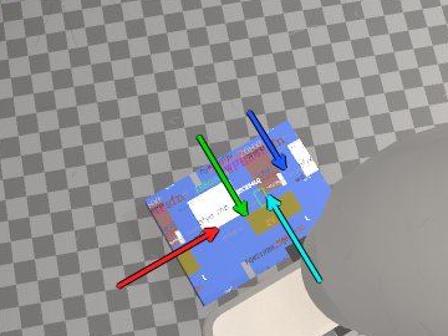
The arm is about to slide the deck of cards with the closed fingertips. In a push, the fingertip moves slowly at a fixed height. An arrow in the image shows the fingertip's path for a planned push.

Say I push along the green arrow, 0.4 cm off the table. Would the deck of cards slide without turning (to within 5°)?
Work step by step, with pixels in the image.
The push goes from [199, 137] to [244, 213].
In the image, it goes mostly down.
The center of mass is at [245, 212].
The push's line passes through the center of mass.
Pushing down, through the center of mass, slides it with almost no turn.
Answer: Yes.
